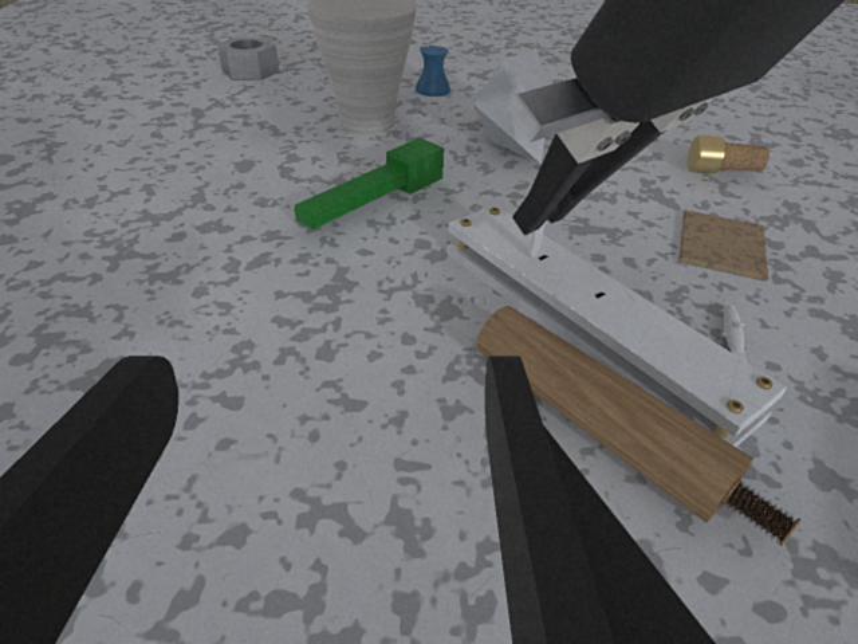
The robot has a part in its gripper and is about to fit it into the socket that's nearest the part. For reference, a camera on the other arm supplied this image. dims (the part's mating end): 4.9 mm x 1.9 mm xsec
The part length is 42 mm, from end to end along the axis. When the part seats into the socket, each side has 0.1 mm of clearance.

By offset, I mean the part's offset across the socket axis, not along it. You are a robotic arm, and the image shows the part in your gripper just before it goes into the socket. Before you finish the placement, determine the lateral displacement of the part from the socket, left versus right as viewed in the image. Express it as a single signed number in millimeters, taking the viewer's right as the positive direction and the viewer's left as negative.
-4.2 mm
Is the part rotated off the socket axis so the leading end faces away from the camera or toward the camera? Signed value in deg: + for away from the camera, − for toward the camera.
-1
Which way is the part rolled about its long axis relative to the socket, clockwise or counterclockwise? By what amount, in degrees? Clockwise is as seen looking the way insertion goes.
Unclear from this view: probably between 15° clockwise and 33° counterclockwise. I'd look again from closer, or from another side.
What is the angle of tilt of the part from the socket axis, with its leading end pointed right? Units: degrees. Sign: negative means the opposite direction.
-1
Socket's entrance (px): x=543, y=257
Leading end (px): x=533, y=256
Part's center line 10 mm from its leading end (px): x=537, y=236
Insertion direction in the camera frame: [-0.03, 0.75, 0.66]
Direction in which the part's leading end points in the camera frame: [-0.05, 0.76, 0.64]
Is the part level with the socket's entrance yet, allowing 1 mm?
Yes
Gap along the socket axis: 0.6 mm
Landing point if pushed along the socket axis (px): x=532, y=257
